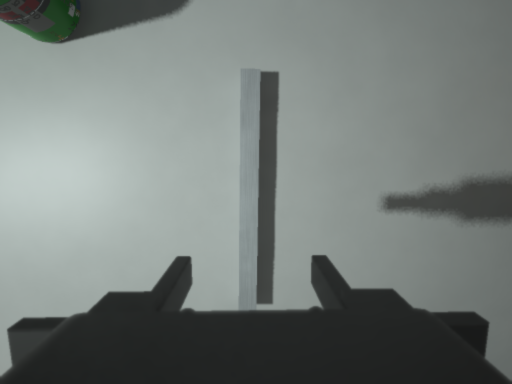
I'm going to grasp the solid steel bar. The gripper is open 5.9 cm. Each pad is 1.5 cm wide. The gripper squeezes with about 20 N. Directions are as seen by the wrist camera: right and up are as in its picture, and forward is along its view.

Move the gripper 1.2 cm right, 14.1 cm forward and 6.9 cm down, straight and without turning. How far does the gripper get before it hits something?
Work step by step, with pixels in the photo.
Path of the gripper's tip: (251, 269) to (265, 296)
Height above the table: 15.7 cm to 2.7 cm
Nothing is in the way.
Answer: All the way
